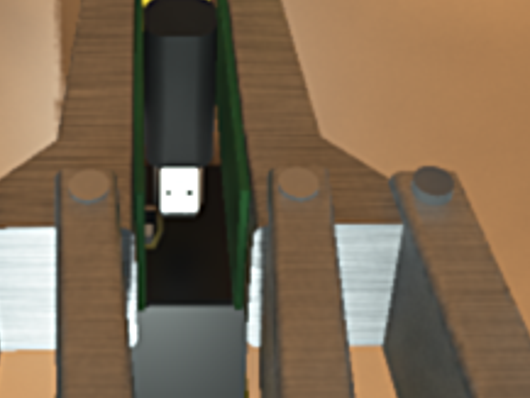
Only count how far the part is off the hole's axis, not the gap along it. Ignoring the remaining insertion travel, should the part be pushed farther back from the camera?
Yes.
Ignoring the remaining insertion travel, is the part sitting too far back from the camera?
No.
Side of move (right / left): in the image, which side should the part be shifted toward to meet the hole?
Left
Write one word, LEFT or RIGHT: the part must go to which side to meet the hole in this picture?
LEFT
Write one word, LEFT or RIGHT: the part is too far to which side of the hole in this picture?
RIGHT
